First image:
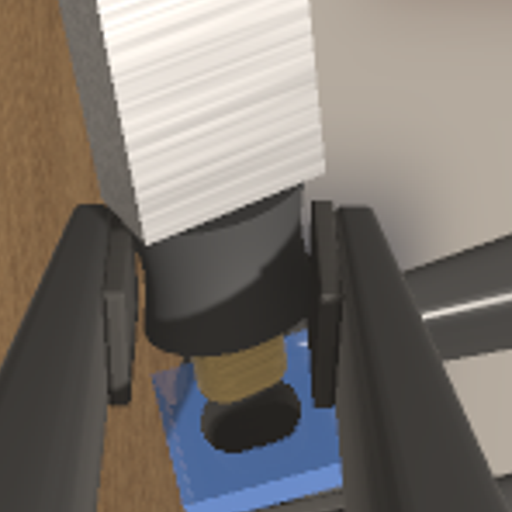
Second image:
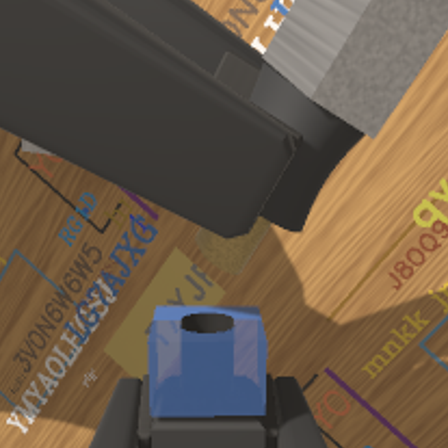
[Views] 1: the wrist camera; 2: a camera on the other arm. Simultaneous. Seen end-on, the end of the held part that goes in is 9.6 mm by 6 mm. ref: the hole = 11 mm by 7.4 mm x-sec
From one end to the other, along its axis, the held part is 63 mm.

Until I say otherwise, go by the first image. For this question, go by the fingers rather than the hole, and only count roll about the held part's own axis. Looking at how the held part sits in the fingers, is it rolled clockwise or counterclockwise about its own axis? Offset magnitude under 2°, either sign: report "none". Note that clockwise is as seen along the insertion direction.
counterclockwise
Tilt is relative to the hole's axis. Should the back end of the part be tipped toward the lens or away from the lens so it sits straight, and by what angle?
Toward the lens, 31°
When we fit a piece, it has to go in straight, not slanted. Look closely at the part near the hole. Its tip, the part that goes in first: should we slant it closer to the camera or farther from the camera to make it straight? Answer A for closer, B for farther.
B
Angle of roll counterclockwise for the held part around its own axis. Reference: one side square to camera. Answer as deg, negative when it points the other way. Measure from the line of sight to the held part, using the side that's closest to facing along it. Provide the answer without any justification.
23
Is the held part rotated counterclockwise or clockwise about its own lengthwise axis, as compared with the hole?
counterclockwise
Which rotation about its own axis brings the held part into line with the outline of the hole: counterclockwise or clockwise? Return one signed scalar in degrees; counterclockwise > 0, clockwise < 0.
-18
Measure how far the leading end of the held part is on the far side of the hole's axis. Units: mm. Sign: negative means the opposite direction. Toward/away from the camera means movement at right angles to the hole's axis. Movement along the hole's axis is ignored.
1.2
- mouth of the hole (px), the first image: [250, 415]
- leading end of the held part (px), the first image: [243, 377]
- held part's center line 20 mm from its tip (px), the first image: [216, 212]
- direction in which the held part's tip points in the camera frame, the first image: [0.15, 0.80, 0.57]
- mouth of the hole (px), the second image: [207, 322]
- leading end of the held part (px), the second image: [216, 256]
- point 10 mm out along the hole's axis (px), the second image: [206, 249]
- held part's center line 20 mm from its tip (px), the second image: [301, 118]
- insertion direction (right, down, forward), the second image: [0.01, 0.92, 0.39]
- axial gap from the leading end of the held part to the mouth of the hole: 9.2 mm
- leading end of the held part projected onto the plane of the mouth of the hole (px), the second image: [216, 323]
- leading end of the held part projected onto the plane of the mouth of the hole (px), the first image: [252, 402]
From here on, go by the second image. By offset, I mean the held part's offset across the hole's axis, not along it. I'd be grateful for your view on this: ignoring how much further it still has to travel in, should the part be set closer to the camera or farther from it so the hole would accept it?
farther
